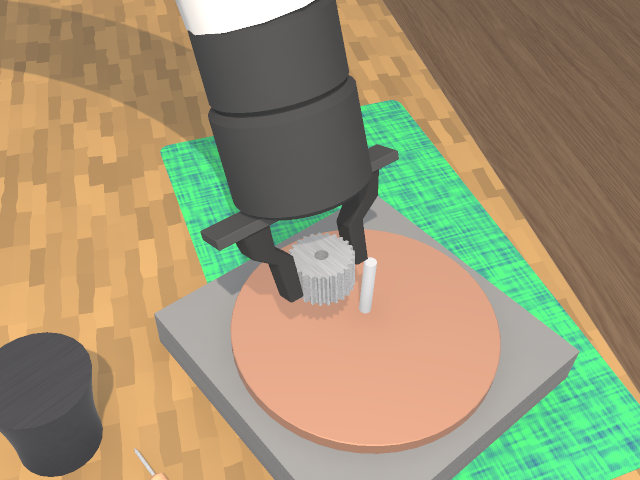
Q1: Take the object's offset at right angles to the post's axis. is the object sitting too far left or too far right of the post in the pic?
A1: too far left

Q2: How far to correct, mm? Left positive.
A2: -27.2 mm

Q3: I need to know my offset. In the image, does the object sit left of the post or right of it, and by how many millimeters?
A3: Left of it, 27.2 mm

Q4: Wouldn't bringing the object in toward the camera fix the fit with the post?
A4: No

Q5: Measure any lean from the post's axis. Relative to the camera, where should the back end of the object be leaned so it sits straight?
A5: Toward the camera

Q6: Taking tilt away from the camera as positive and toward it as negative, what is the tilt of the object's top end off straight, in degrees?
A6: +2°

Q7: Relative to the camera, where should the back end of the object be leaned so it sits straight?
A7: Toward the camera

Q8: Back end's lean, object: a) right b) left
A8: b
